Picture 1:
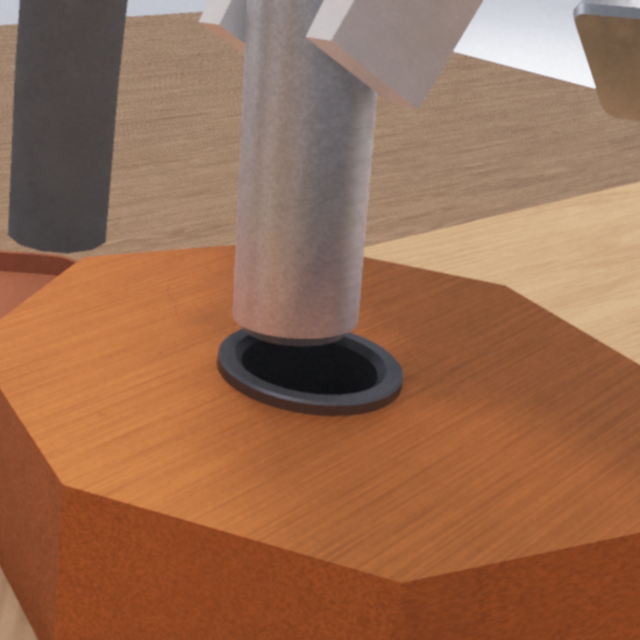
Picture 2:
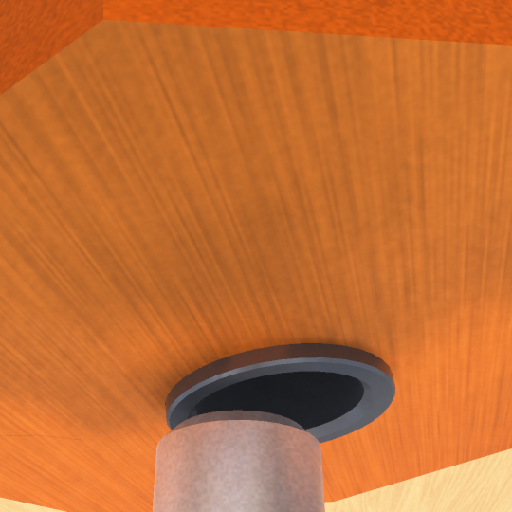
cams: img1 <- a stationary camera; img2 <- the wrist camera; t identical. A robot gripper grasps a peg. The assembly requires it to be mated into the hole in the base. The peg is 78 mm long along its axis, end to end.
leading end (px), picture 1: [294, 328]
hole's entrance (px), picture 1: [310, 359]
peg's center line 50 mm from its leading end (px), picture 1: [314, 23]
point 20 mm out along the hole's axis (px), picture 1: [327, 246]
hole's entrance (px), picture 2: [281, 412]
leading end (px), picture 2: [238, 435]
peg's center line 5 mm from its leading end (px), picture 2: [238, 474]
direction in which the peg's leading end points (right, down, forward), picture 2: [0.00, -0.82, 0.58]
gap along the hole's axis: 2.8 mm
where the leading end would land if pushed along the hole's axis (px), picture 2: [236, 414]
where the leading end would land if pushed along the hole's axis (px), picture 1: [291, 343]
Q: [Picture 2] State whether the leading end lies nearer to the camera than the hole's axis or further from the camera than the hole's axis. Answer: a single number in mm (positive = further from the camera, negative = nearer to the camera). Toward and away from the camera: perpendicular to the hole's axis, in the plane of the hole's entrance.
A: -1.4
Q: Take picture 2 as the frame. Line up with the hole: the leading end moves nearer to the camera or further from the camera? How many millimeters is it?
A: further, 1.4 mm
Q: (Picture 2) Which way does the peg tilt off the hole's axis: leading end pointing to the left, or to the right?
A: right
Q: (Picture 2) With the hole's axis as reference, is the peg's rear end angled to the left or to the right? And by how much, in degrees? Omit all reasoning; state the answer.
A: left, 6°
